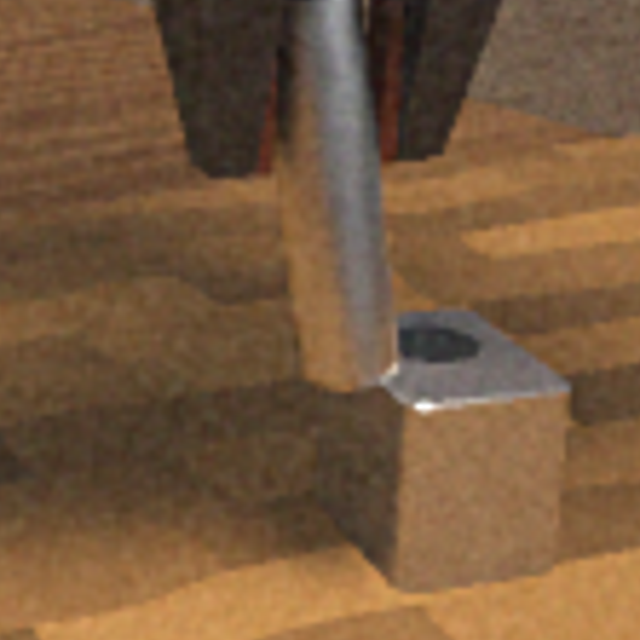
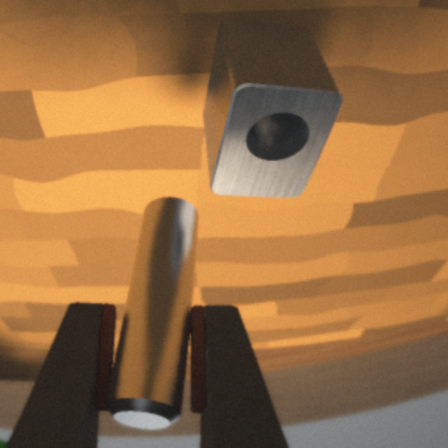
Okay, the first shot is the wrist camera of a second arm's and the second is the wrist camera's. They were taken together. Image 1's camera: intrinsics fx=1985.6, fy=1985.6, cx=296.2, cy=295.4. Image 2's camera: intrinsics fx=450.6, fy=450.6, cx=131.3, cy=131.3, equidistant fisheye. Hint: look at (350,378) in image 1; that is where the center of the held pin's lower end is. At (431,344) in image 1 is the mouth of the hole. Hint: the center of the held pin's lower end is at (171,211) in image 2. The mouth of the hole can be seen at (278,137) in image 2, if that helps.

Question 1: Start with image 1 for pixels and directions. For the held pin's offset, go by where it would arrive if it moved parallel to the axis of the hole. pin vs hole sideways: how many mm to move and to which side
10.6 mm, right
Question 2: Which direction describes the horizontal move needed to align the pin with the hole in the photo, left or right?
Right
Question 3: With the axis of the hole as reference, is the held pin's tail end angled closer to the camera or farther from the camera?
farther
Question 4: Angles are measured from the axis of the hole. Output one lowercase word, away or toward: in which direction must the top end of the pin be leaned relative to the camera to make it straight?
toward
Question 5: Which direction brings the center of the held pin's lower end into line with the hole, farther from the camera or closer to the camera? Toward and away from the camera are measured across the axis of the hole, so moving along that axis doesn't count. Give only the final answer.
farther
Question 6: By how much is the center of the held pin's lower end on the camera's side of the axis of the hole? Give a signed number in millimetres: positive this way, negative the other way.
28.1
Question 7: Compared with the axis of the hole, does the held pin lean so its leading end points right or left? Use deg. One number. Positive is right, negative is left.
8
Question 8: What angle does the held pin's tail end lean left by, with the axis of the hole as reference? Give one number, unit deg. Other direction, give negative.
8
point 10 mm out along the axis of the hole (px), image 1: (435,277)
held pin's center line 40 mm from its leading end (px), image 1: (317,68)
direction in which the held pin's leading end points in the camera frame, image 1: [0.11, 0.96, 0.27]
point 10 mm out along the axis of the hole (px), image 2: (286,171)
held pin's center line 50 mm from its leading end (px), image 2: (142,414)
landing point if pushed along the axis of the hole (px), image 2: (171,194)
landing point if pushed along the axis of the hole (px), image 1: (348,416)
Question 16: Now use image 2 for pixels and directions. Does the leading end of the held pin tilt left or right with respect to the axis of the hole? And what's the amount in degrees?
right, 4°
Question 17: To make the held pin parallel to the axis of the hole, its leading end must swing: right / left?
left
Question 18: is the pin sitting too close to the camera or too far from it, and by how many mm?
too far from the camera, 14.6 mm
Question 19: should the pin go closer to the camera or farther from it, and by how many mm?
closer to the camera, 14.6 mm
